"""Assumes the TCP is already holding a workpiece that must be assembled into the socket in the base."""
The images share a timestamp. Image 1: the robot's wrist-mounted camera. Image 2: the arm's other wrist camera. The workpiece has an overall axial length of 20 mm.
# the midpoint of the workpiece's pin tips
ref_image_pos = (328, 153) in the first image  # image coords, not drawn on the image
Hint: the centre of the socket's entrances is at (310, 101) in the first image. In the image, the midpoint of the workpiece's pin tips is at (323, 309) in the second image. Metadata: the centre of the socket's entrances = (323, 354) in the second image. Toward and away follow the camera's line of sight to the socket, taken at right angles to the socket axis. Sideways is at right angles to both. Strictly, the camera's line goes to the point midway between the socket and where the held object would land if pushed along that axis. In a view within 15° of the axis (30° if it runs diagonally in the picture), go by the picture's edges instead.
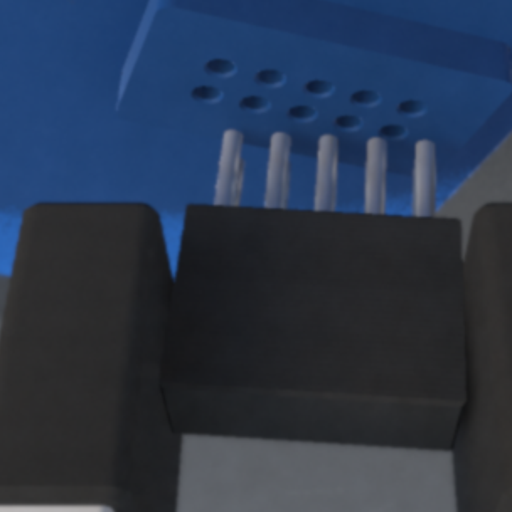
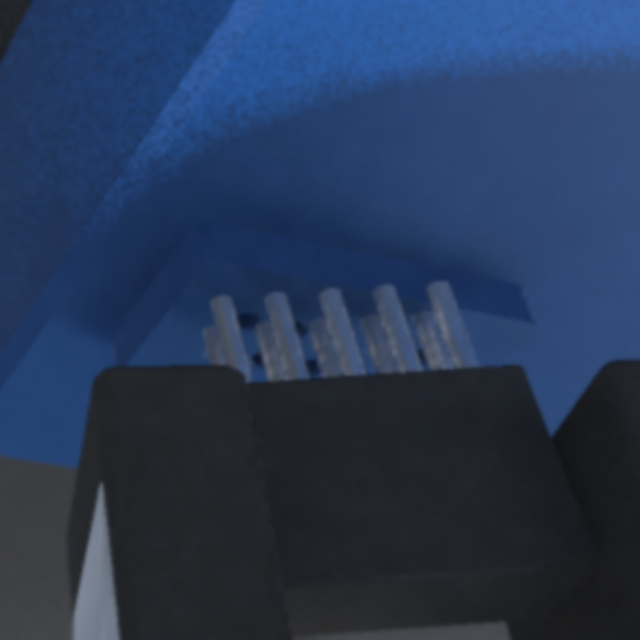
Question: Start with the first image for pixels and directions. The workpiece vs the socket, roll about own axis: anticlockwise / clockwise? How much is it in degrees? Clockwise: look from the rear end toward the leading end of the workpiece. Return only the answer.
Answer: Anticlockwise, 20°

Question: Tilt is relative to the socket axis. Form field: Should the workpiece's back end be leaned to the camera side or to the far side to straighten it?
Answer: The back end should be leaned 4° to the far side.

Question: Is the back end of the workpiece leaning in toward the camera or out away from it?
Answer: toward

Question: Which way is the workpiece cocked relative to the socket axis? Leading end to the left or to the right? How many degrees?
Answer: Right, 3°

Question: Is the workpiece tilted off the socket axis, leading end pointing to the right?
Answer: Yes

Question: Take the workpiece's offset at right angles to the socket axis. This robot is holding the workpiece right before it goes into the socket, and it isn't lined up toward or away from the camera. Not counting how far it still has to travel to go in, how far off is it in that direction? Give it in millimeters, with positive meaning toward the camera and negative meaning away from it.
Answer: -6 mm

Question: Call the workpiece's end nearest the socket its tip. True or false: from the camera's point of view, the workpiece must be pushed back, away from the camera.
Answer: False

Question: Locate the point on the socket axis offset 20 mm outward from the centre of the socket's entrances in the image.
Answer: (302, 386)

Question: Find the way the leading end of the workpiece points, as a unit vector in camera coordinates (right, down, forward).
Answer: [0.06, -0.75, 0.66]

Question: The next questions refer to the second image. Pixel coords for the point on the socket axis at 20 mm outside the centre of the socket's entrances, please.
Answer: (398, 633)

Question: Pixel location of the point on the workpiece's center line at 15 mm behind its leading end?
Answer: (388, 524)

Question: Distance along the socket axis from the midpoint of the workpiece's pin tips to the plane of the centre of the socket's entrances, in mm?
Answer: 1 mm

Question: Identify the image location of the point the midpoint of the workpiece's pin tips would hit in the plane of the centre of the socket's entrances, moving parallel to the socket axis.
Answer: (321, 301)

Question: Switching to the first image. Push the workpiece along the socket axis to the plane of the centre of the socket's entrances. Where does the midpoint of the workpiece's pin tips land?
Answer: (328, 146)
